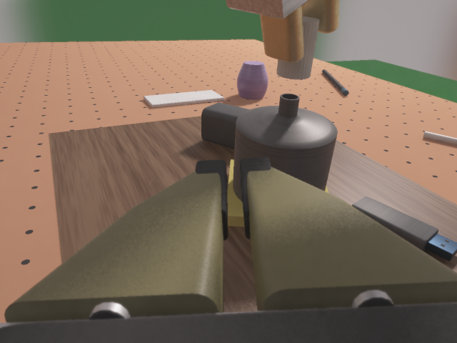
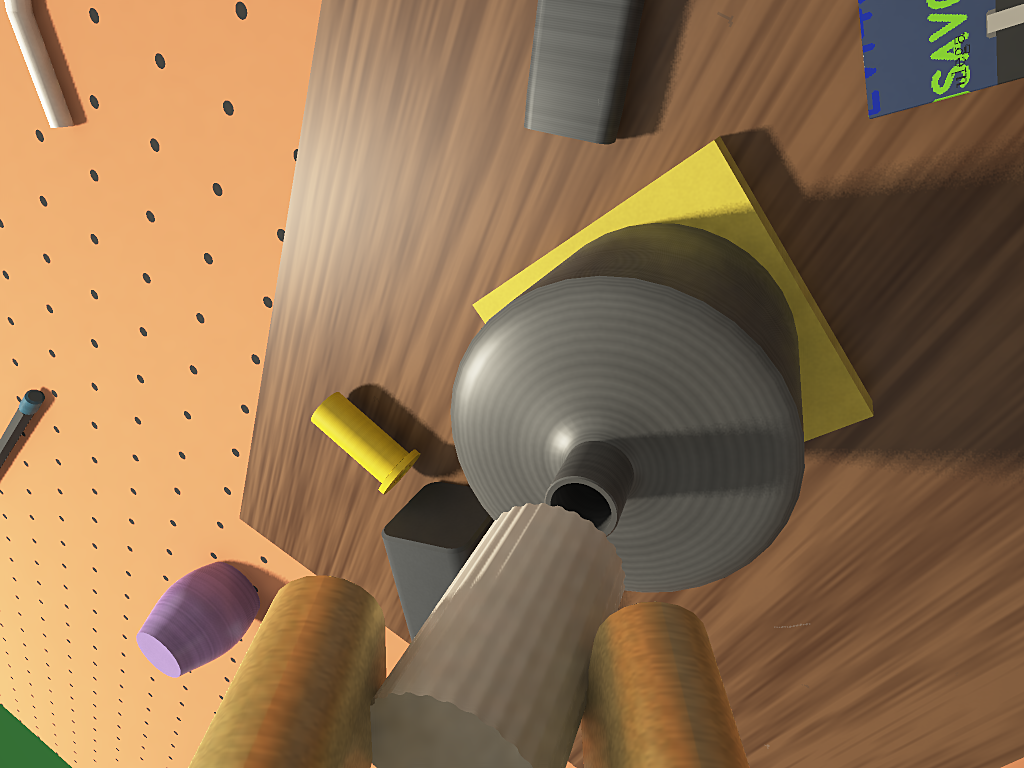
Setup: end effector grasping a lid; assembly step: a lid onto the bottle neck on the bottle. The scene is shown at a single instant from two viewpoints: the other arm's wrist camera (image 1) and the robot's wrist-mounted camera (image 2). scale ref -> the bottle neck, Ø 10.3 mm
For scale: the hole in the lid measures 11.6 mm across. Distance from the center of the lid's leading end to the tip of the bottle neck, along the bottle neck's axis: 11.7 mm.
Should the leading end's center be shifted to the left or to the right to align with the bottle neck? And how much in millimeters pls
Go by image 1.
0.3 mm left
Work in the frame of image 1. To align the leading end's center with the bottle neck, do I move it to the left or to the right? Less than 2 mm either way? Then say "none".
none
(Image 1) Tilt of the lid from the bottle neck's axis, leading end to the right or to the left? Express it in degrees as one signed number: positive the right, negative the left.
0
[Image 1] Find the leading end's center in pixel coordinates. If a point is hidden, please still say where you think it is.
[293, 74]
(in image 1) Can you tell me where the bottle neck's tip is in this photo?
[289, 96]
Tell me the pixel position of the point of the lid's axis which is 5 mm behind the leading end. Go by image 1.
[294, 64]
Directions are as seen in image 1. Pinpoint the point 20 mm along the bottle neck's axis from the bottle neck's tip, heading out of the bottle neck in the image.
[295, 57]
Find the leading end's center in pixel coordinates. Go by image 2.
[553, 564]
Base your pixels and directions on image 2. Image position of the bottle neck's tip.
[580, 510]
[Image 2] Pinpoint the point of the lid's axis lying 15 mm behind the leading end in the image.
[503, 664]
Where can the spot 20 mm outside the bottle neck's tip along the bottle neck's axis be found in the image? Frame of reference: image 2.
[528, 617]
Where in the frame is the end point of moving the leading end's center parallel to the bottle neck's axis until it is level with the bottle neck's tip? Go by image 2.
[580, 508]
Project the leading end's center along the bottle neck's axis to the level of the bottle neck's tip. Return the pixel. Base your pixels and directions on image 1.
[290, 96]
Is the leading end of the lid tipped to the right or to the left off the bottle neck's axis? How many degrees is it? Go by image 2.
0°
